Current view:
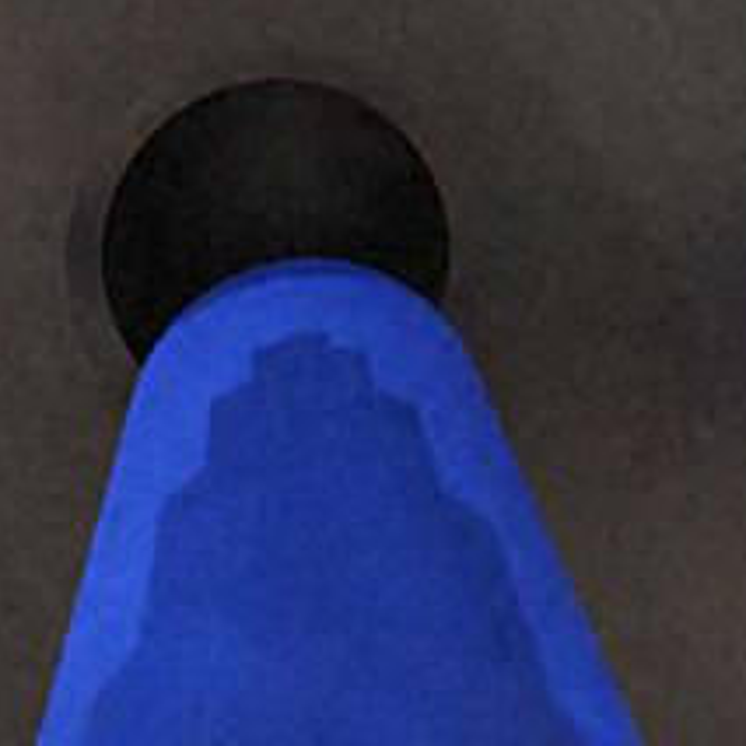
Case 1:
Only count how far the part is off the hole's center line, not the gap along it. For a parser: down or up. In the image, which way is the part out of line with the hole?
down

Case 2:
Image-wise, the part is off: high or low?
Low

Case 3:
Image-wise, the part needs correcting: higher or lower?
Higher

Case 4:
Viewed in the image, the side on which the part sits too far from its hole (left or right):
Right

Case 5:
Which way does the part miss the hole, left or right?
right

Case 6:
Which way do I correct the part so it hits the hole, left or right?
left

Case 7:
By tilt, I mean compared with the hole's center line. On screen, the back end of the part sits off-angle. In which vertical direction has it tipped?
Down

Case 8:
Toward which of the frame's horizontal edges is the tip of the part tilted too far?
Toward the top edge
